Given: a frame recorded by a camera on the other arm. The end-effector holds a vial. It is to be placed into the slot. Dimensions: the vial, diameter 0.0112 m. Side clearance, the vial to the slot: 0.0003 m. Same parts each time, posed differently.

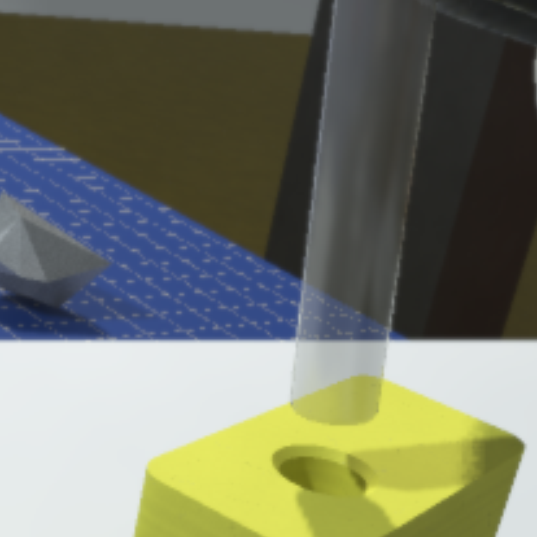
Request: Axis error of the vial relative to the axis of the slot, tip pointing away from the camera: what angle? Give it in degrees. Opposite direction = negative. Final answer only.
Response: -3
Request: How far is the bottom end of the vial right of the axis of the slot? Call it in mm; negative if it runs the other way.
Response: -0.9
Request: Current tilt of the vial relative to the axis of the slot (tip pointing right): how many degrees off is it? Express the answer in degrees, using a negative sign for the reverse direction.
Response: 7
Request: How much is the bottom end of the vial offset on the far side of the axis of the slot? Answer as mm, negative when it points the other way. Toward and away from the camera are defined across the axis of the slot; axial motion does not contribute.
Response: -1.6
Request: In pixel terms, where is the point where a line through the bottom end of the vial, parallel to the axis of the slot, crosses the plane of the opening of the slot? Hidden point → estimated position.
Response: (317, 473)
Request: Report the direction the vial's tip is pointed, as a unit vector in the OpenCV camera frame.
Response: [-0.07, 0.92, 0.38]
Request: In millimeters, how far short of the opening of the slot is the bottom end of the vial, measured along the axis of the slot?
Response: 8.9 mm

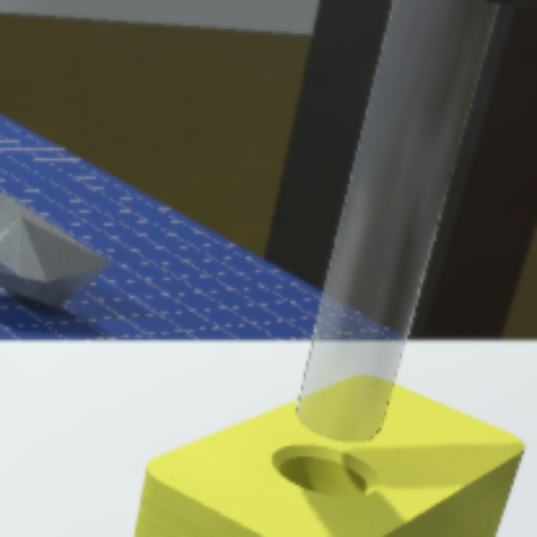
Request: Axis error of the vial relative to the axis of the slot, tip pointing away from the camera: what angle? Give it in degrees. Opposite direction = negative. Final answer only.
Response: 0
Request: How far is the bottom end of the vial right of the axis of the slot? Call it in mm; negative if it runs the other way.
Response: 0.0
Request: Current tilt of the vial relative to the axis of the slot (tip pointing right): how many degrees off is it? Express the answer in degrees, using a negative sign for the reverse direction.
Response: 0
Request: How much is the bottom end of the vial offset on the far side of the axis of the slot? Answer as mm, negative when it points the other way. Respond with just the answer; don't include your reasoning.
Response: 0.0
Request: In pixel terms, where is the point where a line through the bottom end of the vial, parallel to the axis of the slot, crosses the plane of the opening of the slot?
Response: (325, 469)
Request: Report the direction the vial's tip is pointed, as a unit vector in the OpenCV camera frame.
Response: [-0.16, 0.88, 0.45]
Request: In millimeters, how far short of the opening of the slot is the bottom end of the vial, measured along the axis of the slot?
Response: 6.6 mm

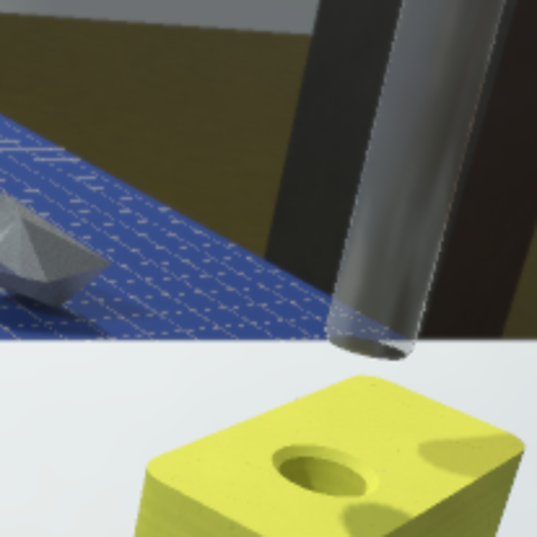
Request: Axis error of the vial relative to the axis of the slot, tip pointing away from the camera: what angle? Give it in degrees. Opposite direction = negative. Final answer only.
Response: -7
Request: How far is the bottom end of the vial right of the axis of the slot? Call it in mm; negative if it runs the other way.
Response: 1.2
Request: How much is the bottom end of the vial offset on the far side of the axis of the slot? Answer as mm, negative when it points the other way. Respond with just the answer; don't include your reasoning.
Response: 2.7
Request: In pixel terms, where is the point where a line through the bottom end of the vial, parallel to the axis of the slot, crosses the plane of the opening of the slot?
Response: (336, 463)
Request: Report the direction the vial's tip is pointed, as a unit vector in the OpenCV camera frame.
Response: [-0.18, 0.92, 0.34]
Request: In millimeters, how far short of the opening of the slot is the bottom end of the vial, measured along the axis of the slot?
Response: 16.6 mm

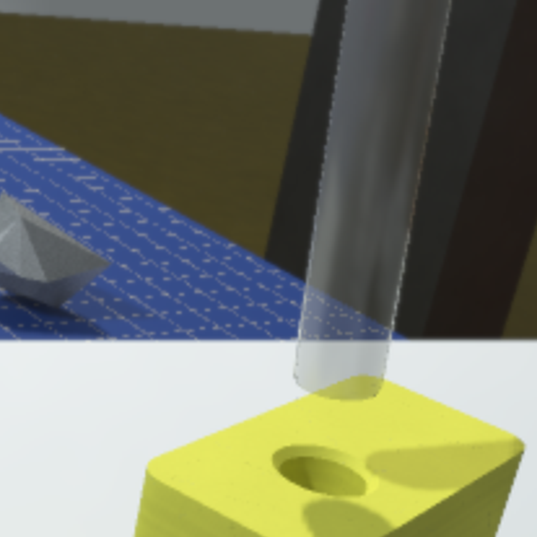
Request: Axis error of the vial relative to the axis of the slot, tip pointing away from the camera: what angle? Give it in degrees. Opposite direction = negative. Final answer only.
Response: -3
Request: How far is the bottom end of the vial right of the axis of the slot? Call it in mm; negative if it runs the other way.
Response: -1.3
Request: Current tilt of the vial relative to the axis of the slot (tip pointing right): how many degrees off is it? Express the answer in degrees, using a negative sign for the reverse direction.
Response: 5
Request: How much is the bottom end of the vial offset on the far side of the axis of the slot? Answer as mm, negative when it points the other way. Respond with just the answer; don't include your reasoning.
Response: -2.0
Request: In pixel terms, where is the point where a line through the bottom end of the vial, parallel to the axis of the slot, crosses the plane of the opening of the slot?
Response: (314, 473)
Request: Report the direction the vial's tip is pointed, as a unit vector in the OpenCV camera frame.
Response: [-0.10, 0.92, 0.39]
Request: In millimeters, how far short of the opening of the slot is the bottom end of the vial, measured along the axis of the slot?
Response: 12.4 mm

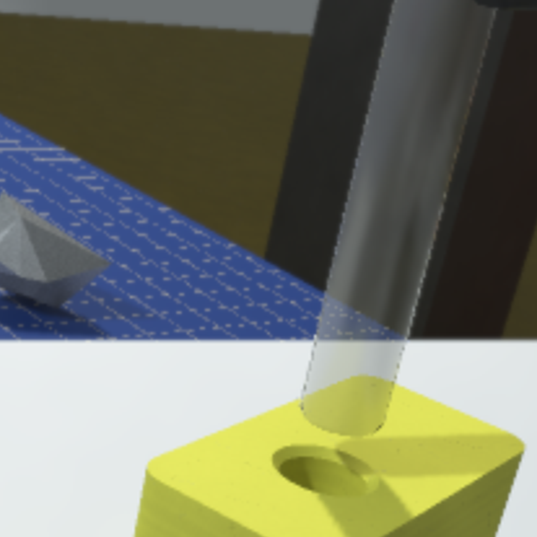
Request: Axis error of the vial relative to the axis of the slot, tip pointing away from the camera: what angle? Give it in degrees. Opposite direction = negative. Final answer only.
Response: 0
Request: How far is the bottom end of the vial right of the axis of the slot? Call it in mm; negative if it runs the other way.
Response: 0.2
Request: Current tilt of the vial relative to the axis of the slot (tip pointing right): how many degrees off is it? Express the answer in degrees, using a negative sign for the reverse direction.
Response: 0
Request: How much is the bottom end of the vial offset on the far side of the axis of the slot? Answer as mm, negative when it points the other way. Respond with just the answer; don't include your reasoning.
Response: 3.7
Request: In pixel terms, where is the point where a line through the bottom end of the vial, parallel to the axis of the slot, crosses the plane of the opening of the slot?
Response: (329, 458)
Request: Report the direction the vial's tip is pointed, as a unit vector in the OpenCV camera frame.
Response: [-0.16, 0.88, 0.45]
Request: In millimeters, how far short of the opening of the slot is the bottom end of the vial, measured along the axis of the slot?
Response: 5.9 mm

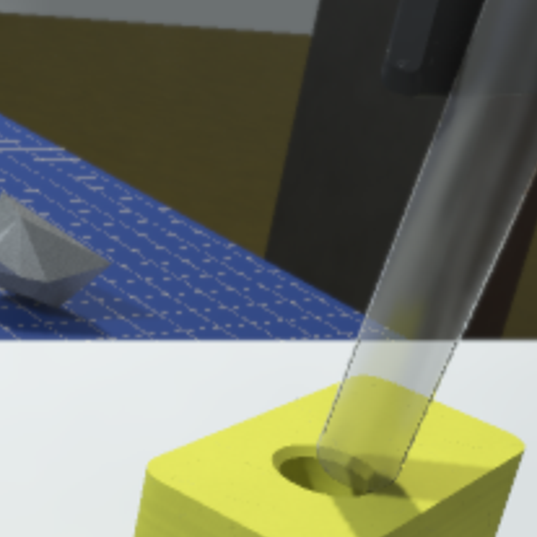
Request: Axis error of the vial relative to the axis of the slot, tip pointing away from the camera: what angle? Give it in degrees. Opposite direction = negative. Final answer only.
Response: 17
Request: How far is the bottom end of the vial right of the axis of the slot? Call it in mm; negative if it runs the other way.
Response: 3.6
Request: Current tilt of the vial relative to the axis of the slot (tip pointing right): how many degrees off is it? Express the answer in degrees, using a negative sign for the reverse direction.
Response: -5
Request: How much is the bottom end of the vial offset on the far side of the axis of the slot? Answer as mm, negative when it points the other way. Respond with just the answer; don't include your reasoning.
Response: 1.1
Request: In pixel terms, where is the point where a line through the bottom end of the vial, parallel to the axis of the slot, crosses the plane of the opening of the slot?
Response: (353, 473)
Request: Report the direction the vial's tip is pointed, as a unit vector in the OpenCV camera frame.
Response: [-0.18, 0.70, 0.69]
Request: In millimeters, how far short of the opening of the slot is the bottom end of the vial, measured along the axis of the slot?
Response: 1.7 mm

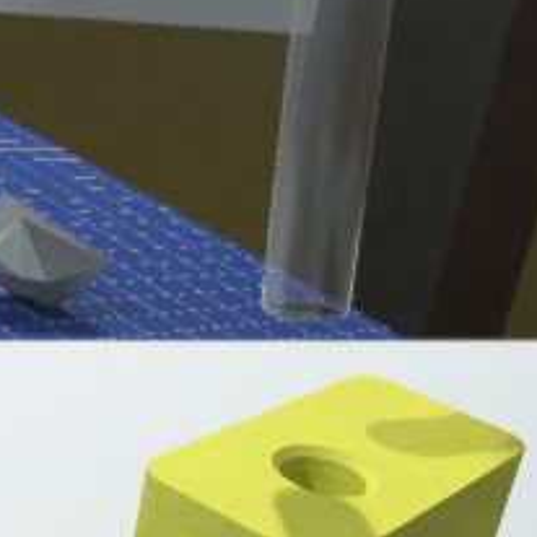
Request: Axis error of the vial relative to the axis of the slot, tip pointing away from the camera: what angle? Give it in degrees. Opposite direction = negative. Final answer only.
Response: -4
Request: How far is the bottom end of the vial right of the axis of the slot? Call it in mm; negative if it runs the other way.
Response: -7.4
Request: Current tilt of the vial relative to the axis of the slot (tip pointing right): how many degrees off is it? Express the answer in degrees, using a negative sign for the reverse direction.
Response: 6
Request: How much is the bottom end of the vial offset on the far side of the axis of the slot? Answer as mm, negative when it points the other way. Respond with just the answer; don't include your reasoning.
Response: 4.3
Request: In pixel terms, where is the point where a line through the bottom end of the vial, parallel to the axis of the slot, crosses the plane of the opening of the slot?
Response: (273, 443)
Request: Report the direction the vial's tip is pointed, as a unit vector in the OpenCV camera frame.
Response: [-0.08, 0.92, 0.37]
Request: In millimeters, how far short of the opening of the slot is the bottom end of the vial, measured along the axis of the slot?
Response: 18.6 mm

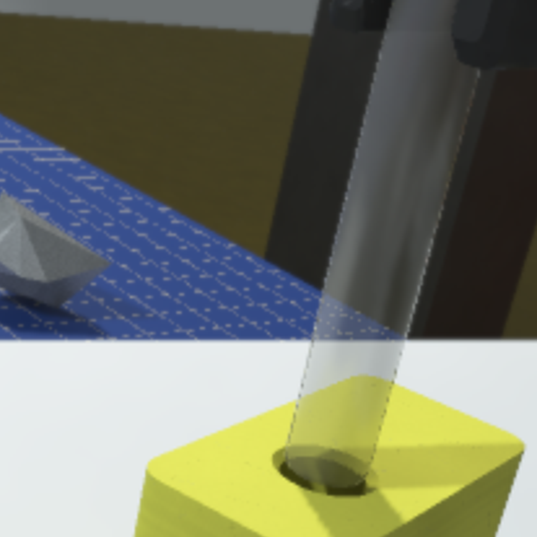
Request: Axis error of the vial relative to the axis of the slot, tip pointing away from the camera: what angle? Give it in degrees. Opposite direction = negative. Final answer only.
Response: 0
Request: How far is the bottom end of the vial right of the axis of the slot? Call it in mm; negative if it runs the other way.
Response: -0.1
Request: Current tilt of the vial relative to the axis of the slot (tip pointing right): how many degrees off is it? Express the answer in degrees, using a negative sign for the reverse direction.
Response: 0
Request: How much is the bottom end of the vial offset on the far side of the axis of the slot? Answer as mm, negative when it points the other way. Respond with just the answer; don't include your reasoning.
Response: 0.1
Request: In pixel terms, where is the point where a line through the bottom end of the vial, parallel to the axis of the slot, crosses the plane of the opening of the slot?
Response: (324, 469)
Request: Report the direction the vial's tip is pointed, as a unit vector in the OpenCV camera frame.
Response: [-0.16, 0.88, 0.45]
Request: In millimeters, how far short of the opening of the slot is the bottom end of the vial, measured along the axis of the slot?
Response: 0.1 mm
